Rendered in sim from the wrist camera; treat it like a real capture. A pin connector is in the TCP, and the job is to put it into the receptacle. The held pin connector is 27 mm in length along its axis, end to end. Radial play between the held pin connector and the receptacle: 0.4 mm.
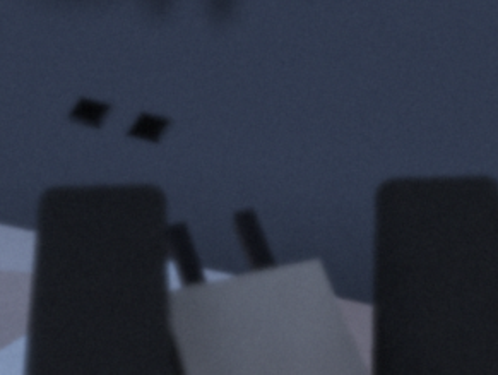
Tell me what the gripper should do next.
Swing the pin connector's back end 10.2° left and 12.2° away from the camera, pivoting on its leading end. Turn it 26.1° clockwise, as seen from its back end. Shift the pin connector 5.9 mm left. Then push it straight in.
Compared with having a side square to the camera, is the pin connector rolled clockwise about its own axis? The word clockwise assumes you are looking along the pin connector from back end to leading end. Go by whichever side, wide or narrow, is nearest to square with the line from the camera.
yes
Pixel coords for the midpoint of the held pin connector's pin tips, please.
(209, 224)
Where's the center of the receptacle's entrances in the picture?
(121, 120)
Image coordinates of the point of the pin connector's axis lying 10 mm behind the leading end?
(246, 323)
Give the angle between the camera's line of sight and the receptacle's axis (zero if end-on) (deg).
51.8°
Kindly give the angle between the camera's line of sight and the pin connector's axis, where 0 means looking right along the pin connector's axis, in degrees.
44.0°
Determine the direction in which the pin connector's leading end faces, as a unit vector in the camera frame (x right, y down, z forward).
[-0.25, -0.45, 0.86]
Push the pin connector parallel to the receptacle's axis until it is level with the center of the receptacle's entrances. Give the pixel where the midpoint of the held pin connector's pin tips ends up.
(198, 113)
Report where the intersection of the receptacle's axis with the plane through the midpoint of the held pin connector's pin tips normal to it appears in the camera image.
(128, 232)
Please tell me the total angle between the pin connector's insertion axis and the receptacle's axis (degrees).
15.8°
